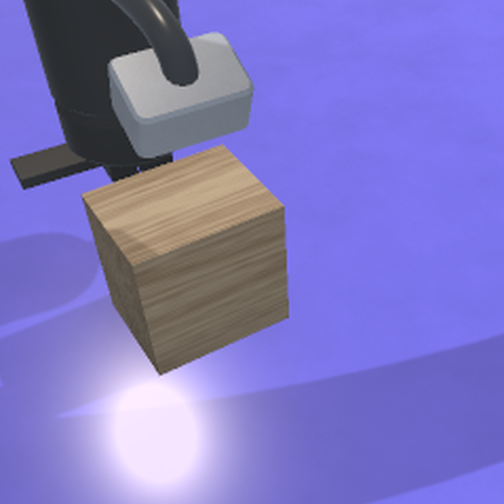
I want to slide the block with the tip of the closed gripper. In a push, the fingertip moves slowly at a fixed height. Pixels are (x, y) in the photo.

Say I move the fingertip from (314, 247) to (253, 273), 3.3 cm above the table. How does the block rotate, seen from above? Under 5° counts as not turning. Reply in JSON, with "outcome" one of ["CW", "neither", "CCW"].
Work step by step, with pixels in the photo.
In the photo, it goes mostly left.
The center of mass is at (191, 259). Projected to the push's height, it's at (192, 265).
The push's line passes below the center of mass.
Pushing left, below the center of mass, turns it clockwise.
Answer: {"outcome": "CW"}
